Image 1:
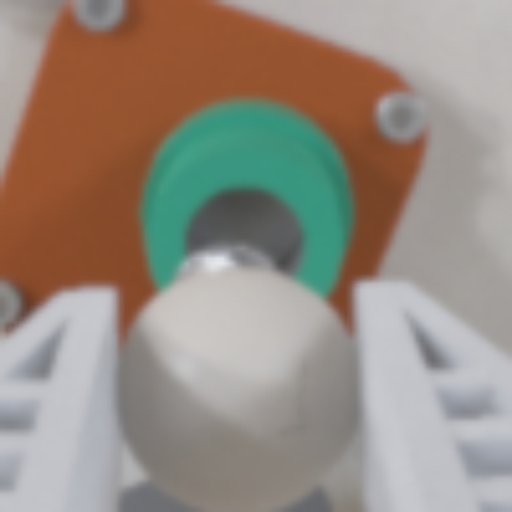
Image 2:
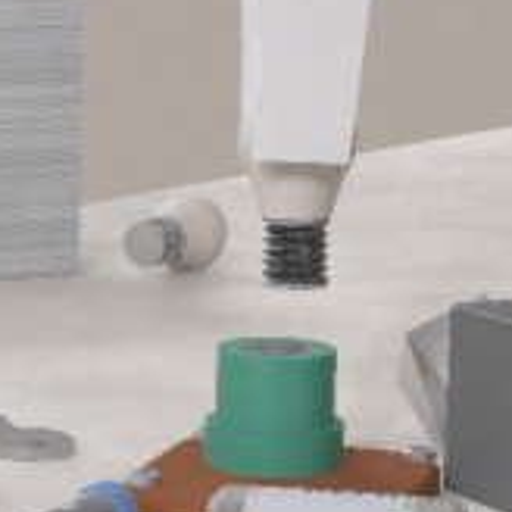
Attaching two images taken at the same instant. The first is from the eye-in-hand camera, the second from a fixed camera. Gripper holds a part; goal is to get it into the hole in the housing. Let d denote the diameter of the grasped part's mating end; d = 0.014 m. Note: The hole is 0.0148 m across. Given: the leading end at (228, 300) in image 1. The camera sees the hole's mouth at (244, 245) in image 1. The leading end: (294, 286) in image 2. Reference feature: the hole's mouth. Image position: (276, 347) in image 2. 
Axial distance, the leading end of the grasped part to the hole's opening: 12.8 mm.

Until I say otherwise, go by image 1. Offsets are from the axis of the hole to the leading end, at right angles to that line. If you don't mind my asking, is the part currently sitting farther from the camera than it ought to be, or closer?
farther

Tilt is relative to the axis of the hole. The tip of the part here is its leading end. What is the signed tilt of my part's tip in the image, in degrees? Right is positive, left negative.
-3.8°

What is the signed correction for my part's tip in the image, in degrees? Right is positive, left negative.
3.8°
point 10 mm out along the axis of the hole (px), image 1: (242, 268)
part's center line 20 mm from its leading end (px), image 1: (234, 359)
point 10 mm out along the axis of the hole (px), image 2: (278, 298)
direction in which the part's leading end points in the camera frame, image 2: [0.00, 0.99, 0.11]
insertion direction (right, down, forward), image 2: [-0.01, 0.98, 0.18]
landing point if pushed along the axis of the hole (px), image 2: (292, 349)
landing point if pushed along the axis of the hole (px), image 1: (231, 269)
